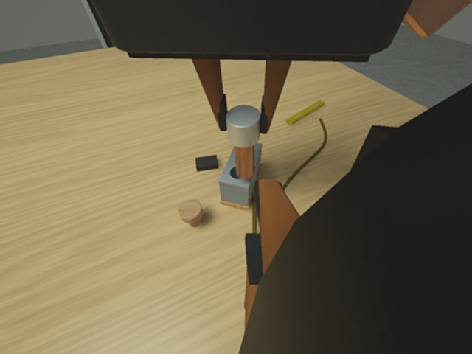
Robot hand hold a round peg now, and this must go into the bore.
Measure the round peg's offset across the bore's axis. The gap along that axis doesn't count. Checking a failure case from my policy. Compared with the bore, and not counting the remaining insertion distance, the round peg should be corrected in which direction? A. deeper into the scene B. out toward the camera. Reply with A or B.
A

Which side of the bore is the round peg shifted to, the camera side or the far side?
The camera side, 9.1 mm.

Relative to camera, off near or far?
Near

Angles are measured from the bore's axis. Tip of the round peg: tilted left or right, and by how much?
Right by 2°

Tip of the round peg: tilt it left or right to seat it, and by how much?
Left by 2°

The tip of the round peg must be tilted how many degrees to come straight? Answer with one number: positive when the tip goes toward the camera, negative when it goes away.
+4°

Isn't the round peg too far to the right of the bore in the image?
Yes

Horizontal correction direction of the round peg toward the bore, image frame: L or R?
L
